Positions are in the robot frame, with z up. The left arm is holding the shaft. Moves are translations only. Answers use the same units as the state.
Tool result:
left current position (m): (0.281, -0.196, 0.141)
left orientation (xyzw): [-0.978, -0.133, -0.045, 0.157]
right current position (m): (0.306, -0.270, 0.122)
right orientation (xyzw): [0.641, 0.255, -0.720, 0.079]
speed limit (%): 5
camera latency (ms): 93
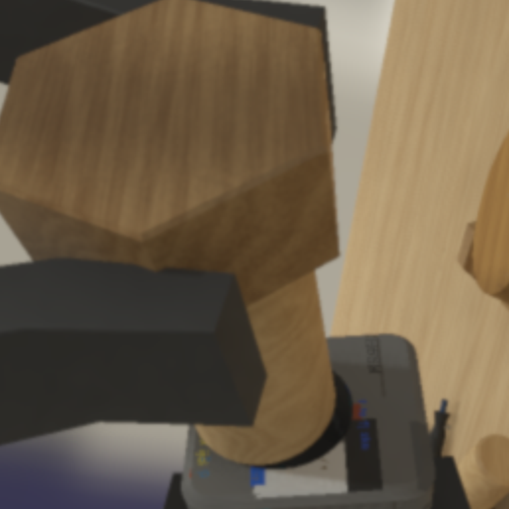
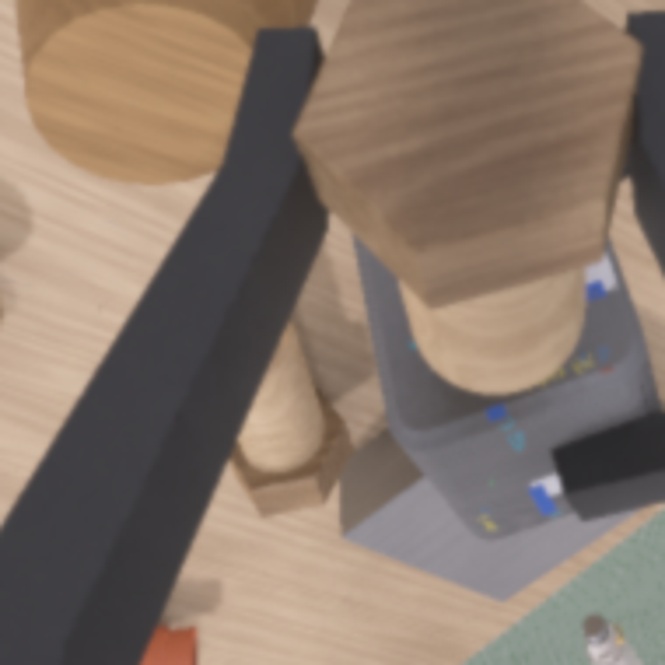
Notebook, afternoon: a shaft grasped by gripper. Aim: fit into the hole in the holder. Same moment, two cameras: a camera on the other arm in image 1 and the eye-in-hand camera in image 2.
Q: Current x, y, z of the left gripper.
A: (0.281, -0.196, 0.141)
